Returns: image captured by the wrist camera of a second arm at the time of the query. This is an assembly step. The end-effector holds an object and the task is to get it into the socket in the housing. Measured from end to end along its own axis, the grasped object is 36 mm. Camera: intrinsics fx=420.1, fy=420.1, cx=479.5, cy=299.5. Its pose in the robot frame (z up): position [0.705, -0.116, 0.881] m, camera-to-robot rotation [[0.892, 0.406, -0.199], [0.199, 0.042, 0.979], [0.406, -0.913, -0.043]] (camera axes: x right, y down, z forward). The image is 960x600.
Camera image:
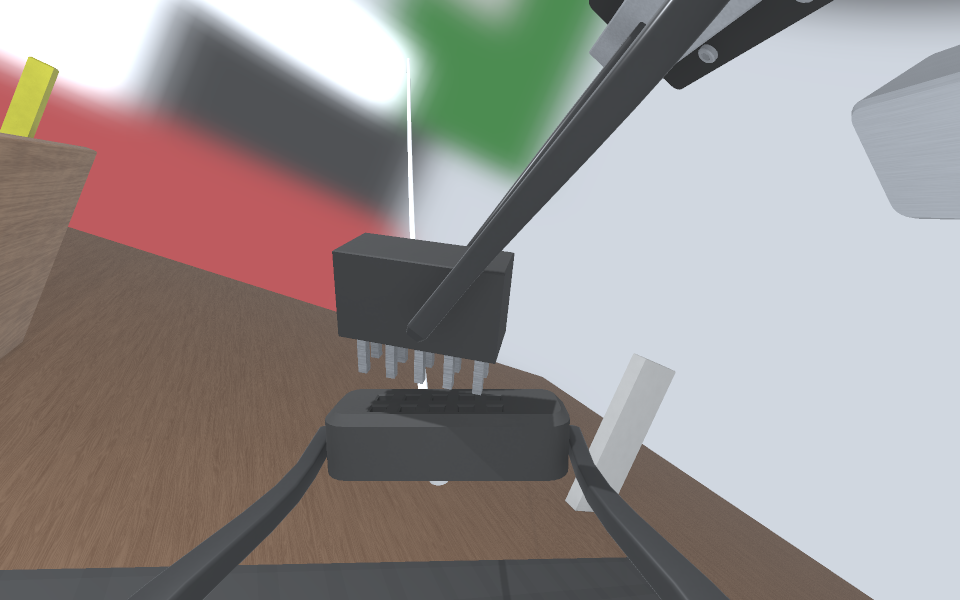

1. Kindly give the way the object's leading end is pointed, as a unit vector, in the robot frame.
[0.22, 0.43, -0.88]
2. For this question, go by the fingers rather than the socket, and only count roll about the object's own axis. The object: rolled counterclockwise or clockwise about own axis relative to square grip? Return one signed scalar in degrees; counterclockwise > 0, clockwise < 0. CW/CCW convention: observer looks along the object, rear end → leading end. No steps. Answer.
-10
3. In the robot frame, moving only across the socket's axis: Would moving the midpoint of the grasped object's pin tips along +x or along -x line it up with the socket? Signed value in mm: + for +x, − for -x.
+3
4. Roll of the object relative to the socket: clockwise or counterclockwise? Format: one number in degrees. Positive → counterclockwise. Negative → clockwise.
-11
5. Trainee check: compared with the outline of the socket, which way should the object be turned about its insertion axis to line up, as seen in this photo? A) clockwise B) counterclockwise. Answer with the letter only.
B
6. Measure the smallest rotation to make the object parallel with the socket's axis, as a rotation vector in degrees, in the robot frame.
[-13, -7, -7]
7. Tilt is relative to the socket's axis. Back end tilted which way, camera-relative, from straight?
Toward the camera.
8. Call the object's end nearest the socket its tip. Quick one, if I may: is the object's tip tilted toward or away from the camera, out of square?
Away
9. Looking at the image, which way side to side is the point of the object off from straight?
Left
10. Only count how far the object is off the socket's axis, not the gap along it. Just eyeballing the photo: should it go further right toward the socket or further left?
It should go further right.
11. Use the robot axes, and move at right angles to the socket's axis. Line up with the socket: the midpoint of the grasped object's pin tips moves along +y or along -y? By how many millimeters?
1 mm +y
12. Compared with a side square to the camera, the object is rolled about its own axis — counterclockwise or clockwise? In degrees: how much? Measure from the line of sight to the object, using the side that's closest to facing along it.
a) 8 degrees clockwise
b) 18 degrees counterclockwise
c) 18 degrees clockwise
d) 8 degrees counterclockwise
c
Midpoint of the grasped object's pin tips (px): [424, 372]
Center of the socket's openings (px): [437, 402]
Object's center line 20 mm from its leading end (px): [425, 308]
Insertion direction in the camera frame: [0.00, 0.99, 0.15]
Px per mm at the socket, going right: 3.6
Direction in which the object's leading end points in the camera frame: [-0.07, 0.91, 0.41]
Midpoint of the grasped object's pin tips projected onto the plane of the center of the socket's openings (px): [425, 402]
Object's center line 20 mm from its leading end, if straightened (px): [423, 302]
